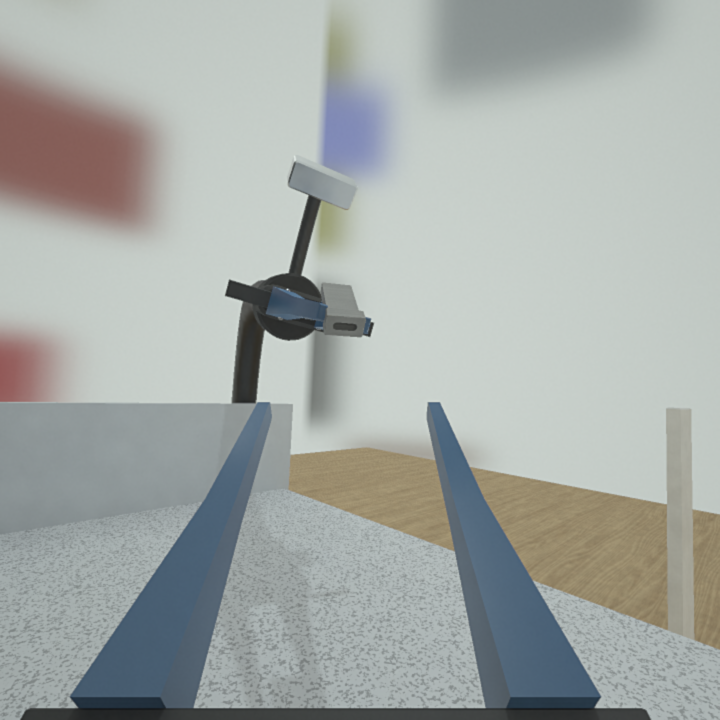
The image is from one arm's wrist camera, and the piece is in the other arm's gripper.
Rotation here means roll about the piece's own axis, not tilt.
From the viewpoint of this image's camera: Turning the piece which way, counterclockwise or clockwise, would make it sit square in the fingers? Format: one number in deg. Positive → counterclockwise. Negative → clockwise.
-13

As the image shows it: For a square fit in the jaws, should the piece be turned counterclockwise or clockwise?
Clockwise

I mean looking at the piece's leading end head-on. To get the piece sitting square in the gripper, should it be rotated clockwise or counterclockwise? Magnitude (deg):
Clockwise, 13 degrees
